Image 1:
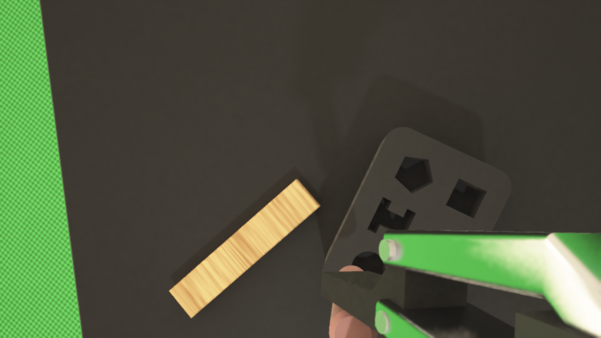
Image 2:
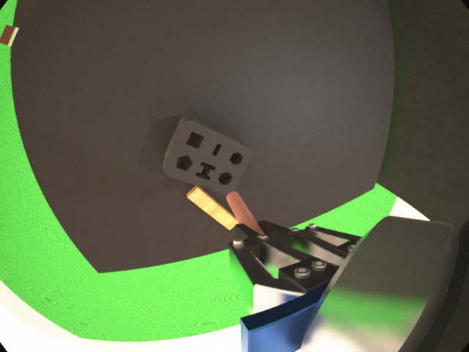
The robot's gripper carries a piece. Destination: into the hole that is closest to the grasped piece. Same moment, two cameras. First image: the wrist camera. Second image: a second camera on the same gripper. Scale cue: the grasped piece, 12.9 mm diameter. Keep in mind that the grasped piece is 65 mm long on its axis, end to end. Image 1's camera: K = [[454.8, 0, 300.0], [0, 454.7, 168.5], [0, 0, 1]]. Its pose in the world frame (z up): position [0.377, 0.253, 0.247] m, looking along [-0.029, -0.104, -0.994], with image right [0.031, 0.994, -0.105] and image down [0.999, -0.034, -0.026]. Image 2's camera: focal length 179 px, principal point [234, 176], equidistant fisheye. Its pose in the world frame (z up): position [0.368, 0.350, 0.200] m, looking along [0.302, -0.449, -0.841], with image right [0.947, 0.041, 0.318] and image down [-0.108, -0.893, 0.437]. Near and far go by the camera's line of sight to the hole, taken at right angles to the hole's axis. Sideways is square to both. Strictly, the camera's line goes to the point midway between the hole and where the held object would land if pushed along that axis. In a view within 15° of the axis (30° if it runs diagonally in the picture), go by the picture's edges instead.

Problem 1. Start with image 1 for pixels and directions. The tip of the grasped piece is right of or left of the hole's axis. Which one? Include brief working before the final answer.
Leading end at [351, 280], hole at [368, 268]
Gap along the axis ≈ 23.5 mm
Pushed straight in, it lands at [351, 269]
Its miss has a component of 17.2 px left
Scale that way ≈ 2.21 px/mm
Offset = 17.2 / 2.21 = 7.8 mm
=> Left
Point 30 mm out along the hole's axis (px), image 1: [371, 283]
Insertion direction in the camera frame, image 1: [0.11, 0.03, 0.99]
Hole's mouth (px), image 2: [225, 178]
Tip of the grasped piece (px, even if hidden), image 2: [232, 196]
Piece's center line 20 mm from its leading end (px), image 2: [238, 207]
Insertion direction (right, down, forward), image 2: [-0.32, -0.44, 0.84]
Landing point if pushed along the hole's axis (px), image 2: [225, 184]
